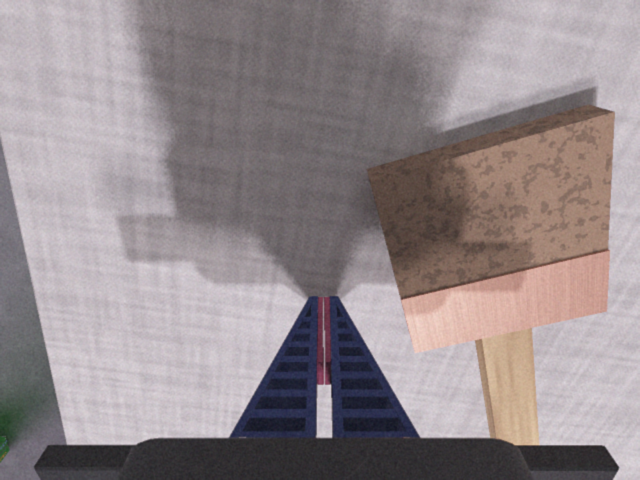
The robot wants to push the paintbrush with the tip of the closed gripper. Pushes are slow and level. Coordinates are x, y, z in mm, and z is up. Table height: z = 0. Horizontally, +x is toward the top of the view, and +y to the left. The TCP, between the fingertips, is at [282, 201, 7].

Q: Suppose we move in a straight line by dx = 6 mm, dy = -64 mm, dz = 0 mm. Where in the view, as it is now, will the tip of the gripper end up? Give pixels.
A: [500, 296]

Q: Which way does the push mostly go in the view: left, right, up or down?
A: right

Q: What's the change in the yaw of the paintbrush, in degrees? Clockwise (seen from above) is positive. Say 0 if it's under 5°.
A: 16
